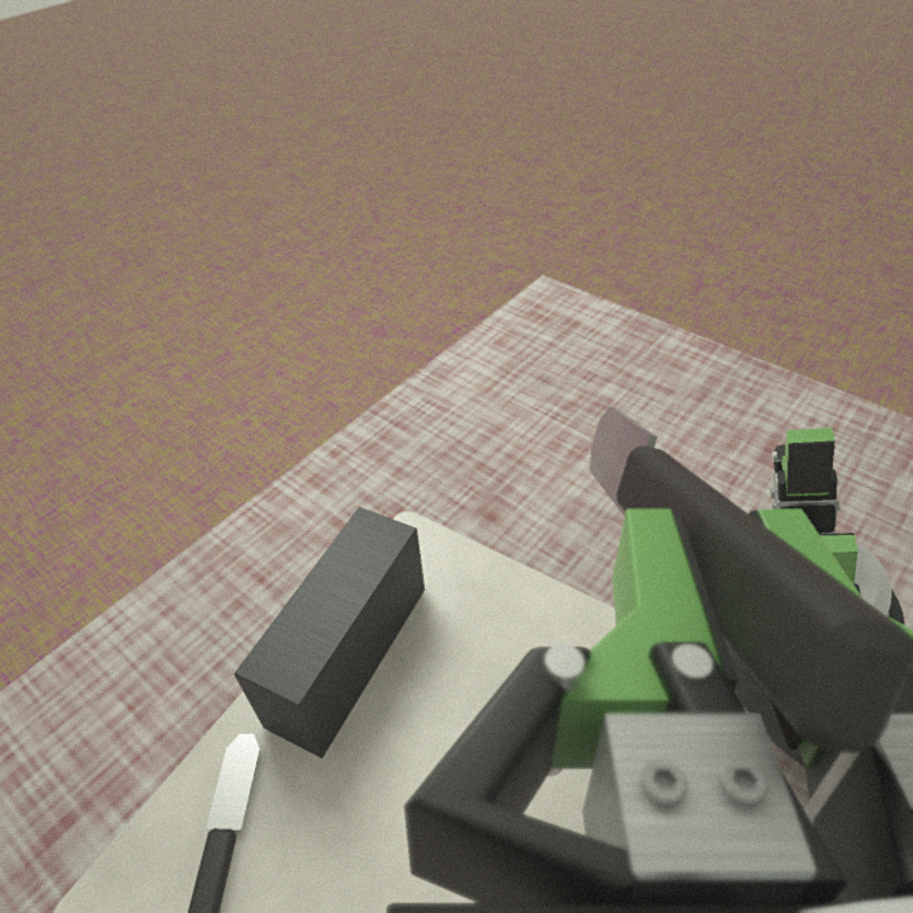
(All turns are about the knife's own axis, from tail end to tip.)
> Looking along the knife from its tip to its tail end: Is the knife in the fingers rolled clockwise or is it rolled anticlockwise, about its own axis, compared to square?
Anticlockwise
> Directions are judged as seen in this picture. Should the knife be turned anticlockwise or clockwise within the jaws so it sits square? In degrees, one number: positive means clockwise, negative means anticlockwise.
-14
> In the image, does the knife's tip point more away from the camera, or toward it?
Away
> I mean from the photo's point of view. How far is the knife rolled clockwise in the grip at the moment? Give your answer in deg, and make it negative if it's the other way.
14
